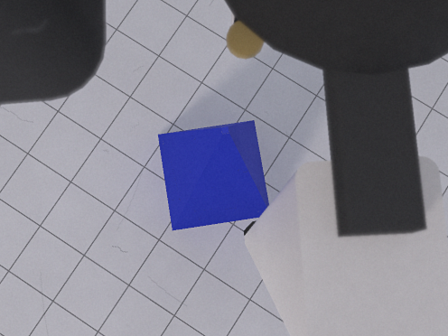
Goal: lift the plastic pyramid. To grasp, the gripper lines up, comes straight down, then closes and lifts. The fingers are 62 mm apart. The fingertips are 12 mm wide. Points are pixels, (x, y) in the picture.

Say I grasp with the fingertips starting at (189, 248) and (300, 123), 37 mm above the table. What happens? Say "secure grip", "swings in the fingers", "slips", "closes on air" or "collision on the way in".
slips
